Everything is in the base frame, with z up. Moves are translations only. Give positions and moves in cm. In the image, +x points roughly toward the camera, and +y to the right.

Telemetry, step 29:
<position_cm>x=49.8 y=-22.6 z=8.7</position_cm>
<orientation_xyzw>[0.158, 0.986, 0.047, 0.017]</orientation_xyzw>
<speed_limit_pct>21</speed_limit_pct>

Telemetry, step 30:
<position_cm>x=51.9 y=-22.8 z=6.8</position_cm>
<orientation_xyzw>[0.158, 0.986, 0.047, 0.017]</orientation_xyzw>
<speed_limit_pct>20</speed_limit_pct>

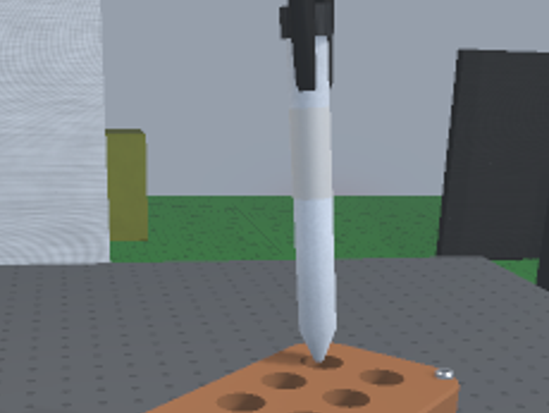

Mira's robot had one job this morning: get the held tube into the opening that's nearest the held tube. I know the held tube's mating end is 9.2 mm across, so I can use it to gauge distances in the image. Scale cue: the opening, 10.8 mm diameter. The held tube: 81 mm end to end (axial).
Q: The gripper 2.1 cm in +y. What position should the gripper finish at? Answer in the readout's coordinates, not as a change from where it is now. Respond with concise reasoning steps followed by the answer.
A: Now at x=51.9 y=-22.8 z=6.8
Move by x=0.0 y=2.1 z=0.0
x: 51.9 + 0.0 = 51.9
y: -22.8 + 2.1 = -20.7
z: 6.8 + 0.0 = 6.8
Answer: x=51.9 y=-20.7 z=6.8
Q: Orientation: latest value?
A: [0.158, 0.986, 0.047, 0.017]
